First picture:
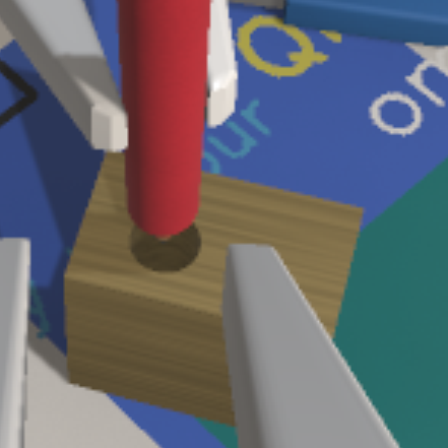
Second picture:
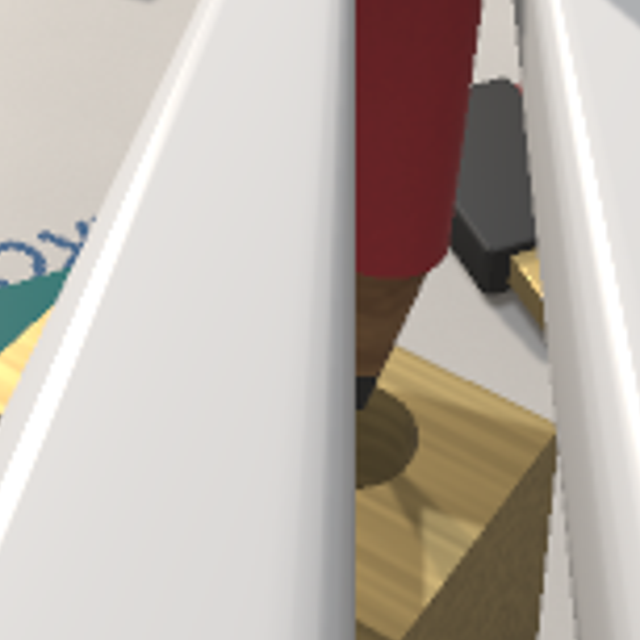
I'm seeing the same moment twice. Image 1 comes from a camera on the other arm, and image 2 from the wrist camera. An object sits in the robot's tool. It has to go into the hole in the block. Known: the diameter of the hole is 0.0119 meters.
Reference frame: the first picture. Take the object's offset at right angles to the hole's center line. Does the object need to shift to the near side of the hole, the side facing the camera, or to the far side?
far
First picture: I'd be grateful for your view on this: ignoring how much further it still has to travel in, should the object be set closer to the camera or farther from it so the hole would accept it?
farther
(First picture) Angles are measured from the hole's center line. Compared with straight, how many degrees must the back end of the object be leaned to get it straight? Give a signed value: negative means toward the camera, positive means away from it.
+10°
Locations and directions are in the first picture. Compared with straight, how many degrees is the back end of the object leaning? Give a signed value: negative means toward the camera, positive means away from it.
-10°
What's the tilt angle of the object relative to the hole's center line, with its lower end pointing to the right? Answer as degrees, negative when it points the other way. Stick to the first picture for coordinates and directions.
1
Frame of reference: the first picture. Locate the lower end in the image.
(162, 239)
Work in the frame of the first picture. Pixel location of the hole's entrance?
(165, 241)
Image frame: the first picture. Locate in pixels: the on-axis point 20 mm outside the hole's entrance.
(168, 176)
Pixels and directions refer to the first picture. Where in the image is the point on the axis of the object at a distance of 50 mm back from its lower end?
(163, 111)
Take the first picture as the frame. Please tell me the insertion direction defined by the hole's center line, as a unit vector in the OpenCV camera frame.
[0.06, 0.52, 0.85]
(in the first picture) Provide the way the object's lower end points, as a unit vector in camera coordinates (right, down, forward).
[0.10, 0.36, 0.93]
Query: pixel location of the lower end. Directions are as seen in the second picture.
(358, 405)
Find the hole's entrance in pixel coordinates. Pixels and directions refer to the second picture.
(348, 433)
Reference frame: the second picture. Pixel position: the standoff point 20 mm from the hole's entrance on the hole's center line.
(354, 256)
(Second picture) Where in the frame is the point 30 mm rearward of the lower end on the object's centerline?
(398, 93)
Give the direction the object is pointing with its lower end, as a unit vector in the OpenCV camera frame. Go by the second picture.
[-0.09, 0.93, 0.35]
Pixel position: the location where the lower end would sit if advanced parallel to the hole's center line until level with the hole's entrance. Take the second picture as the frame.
(357, 426)
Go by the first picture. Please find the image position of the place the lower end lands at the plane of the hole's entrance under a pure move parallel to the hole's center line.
(162, 247)
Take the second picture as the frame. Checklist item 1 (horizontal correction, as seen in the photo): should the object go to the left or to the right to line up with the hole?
Left
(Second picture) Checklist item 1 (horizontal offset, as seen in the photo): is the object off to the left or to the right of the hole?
Right
